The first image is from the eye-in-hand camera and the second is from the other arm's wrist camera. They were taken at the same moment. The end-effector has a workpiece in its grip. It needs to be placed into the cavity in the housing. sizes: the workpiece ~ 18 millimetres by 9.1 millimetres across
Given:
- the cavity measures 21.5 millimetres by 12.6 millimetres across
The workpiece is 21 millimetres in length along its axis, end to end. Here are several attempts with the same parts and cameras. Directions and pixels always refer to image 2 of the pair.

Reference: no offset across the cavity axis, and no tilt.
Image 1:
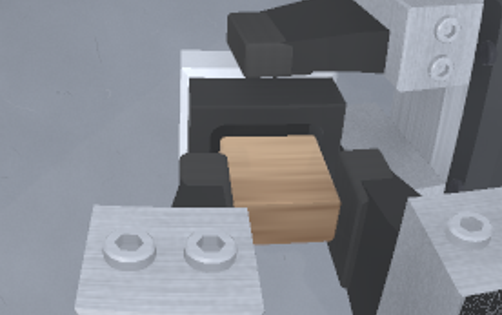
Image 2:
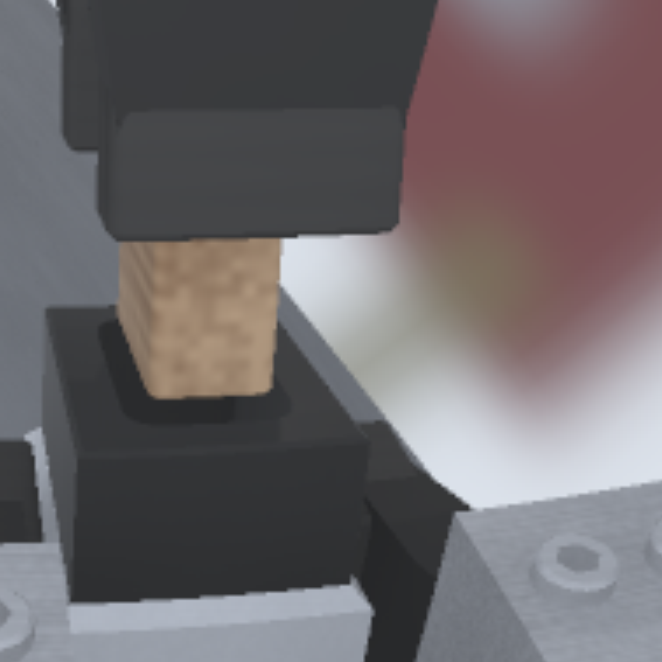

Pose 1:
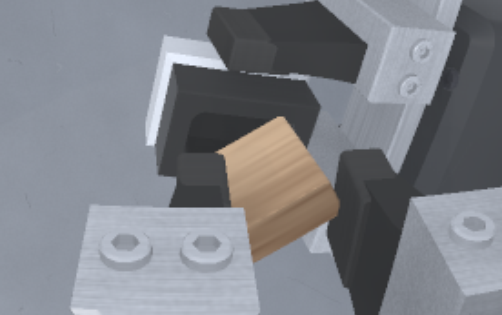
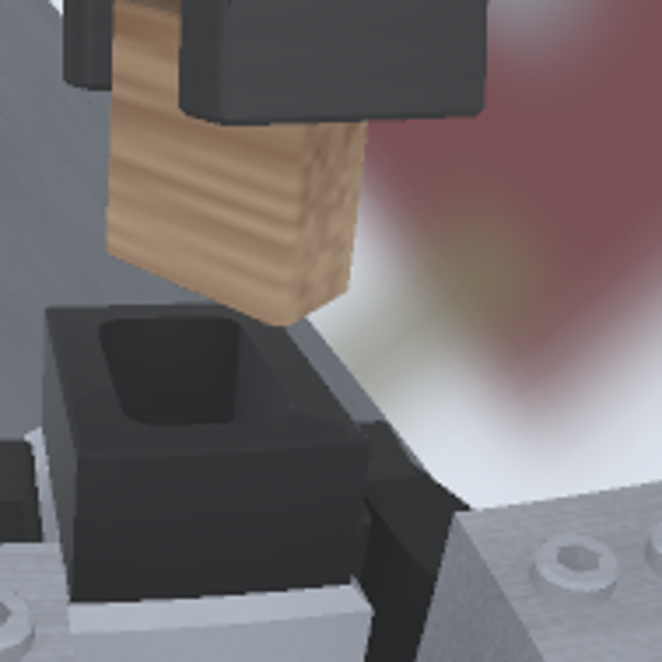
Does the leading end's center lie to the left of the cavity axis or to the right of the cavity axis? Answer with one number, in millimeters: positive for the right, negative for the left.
2.4

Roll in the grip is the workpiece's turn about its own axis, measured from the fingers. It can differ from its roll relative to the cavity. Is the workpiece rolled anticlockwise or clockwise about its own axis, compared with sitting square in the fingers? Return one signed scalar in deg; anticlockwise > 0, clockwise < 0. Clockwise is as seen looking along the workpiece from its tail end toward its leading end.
28

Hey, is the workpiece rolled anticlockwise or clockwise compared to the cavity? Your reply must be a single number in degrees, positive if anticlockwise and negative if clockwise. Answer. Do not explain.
39
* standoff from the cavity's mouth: 7.5 mm

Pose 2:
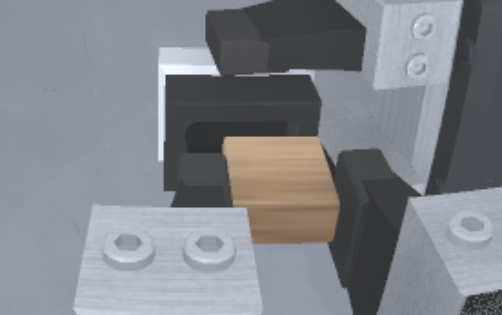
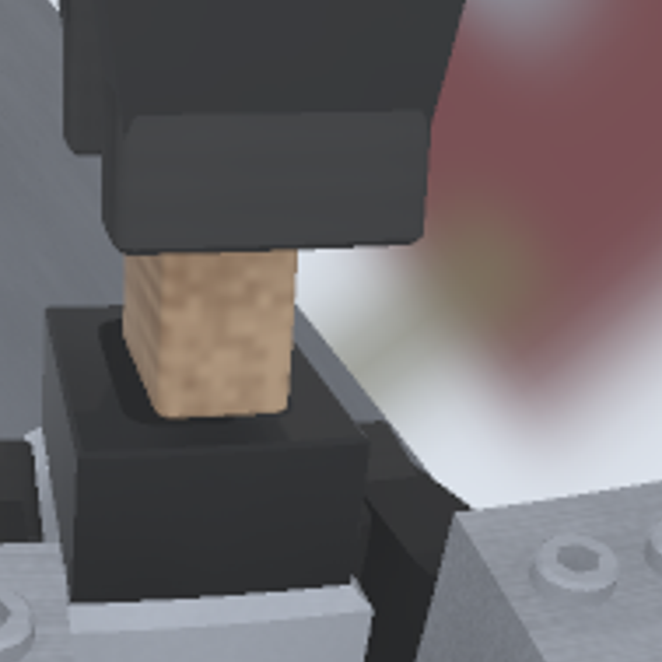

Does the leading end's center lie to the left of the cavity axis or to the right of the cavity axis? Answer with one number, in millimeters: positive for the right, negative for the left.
0.8

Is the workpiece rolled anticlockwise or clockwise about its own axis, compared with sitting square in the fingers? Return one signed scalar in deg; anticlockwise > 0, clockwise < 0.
0

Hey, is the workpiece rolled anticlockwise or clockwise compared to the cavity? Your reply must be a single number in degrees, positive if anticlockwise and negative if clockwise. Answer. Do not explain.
0
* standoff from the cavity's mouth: 1.8 mm

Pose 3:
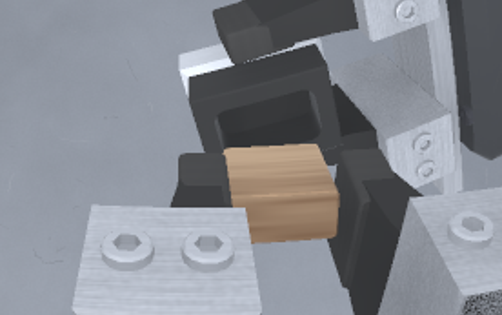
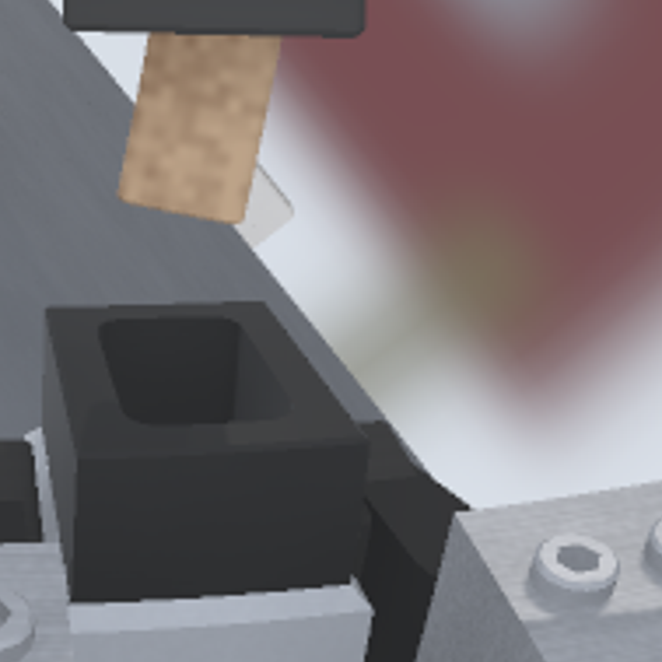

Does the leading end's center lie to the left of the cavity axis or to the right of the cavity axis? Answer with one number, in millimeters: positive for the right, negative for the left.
-1.1

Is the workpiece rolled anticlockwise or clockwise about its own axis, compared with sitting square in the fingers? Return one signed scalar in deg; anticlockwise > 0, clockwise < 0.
4

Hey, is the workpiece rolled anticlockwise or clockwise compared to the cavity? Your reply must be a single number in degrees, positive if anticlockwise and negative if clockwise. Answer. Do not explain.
-13
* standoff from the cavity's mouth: 13.8 mm

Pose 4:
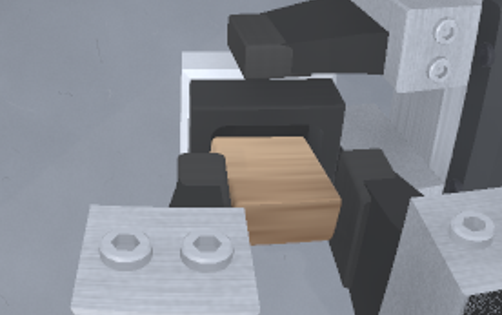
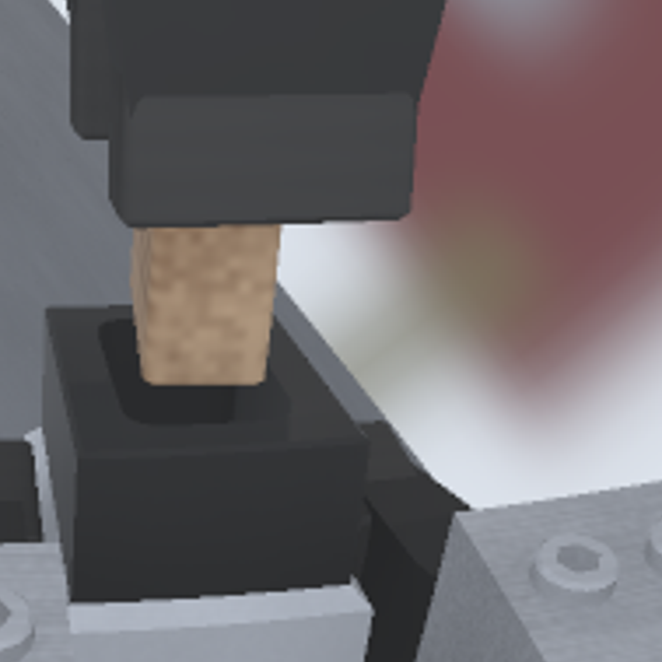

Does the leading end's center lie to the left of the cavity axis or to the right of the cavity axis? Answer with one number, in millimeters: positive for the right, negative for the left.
0.2

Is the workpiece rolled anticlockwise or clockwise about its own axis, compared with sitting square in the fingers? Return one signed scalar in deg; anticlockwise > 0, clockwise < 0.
-5

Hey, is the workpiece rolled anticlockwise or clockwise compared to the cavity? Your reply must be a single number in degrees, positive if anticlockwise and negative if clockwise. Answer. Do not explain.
-5
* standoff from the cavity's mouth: 2.1 mm
